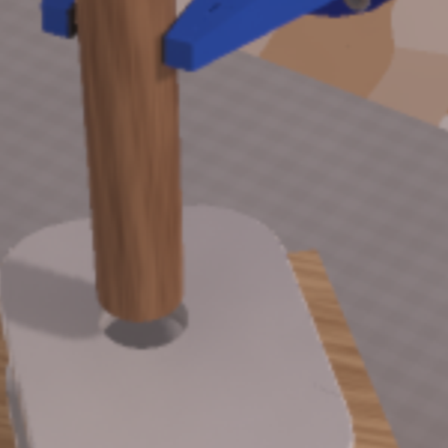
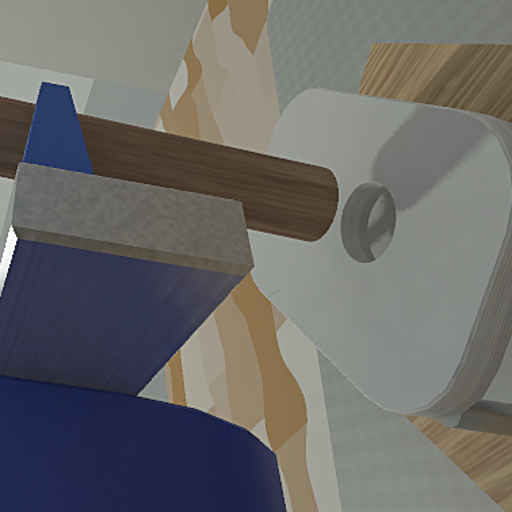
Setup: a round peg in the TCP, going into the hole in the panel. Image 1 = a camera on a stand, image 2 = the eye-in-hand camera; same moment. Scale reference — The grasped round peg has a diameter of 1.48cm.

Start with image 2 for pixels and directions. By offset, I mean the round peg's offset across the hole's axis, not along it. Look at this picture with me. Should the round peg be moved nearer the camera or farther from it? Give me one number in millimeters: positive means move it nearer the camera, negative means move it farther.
+2.8 mm

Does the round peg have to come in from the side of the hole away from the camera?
Yes

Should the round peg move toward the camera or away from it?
toward

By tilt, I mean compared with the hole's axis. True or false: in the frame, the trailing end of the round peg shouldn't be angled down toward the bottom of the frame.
False

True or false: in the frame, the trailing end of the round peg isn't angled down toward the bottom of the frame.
True

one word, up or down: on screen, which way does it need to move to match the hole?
down
